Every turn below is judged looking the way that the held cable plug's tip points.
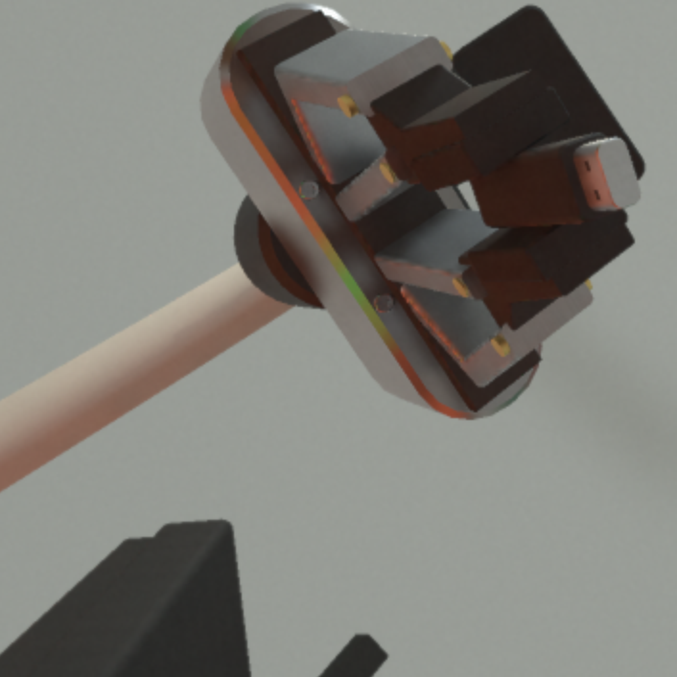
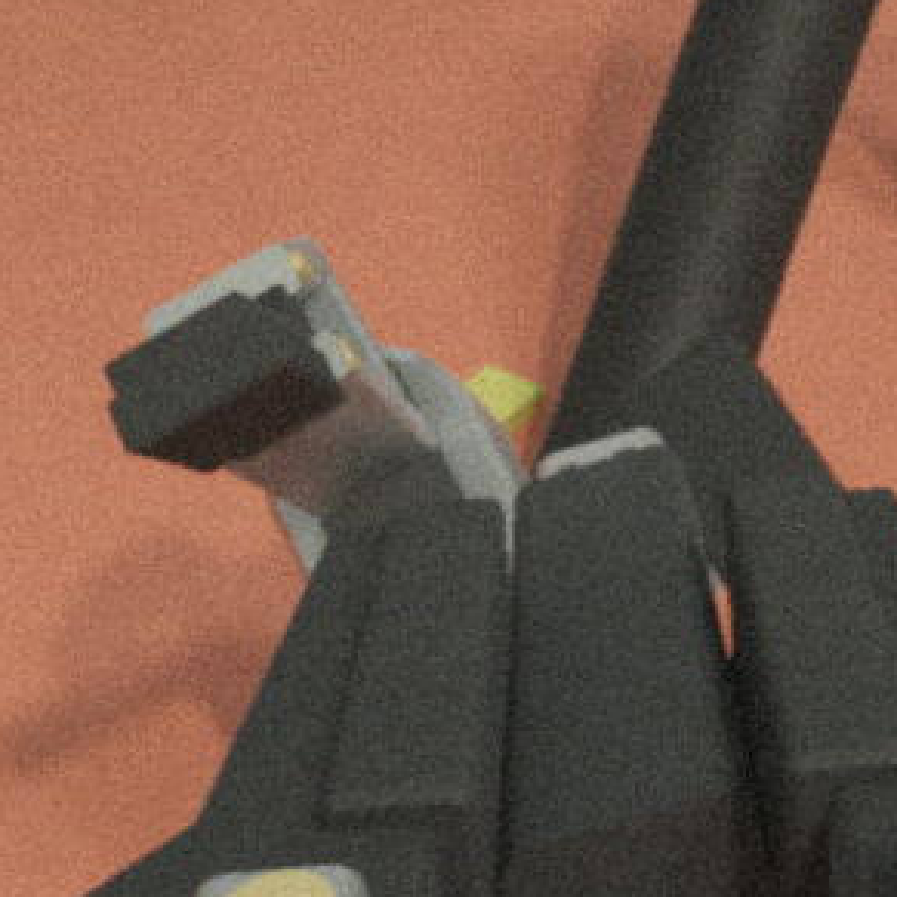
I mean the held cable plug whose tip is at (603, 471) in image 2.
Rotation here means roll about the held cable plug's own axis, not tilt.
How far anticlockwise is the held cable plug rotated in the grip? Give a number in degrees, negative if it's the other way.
12.7
